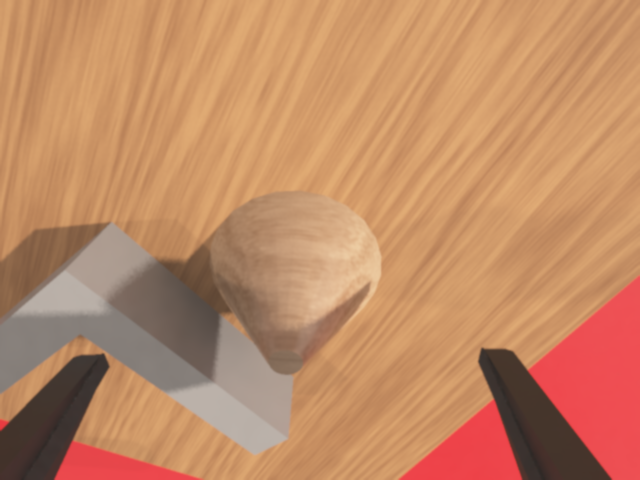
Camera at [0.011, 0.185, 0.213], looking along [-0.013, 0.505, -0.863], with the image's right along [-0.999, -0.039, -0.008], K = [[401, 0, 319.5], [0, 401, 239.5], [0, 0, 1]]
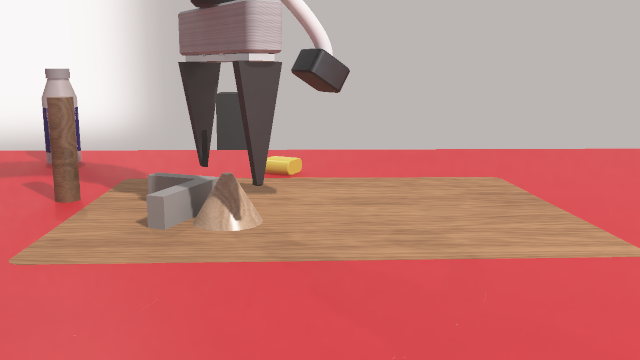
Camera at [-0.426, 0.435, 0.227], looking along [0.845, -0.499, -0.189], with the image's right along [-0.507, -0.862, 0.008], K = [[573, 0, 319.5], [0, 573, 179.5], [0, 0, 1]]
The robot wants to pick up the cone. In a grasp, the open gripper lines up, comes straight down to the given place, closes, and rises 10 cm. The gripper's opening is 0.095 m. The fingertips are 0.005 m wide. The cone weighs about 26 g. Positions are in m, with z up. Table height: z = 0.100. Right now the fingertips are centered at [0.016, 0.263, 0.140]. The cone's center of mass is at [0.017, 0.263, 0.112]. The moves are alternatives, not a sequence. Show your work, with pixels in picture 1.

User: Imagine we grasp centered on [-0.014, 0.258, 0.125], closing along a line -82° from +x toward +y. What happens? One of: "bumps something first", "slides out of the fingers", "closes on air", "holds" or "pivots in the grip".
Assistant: Open fingertips: [399, 144] and [401, 416]
Their height above the table: 0.025 m
Way in: clear.
Between the pads: nothing. They close 0.015 m to the side of it.
Answer: closes on air

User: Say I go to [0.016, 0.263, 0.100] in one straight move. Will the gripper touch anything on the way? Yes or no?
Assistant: Path of the gripper's tip: [291, 357] to [299, 267]
Height above the table: 0.040 m to 0.000 m
After 0.013 m, a finger hits the L-shaped part at [124, 318].
Answer: Yes

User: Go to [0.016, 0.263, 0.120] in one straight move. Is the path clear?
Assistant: Path of the gripper's tip: [291, 357] to [296, 304]
Height above the table: 0.040 m to 0.020 m
After 0.013 m, a finger hits the L-shaped part at [124, 318].
Answer: No.
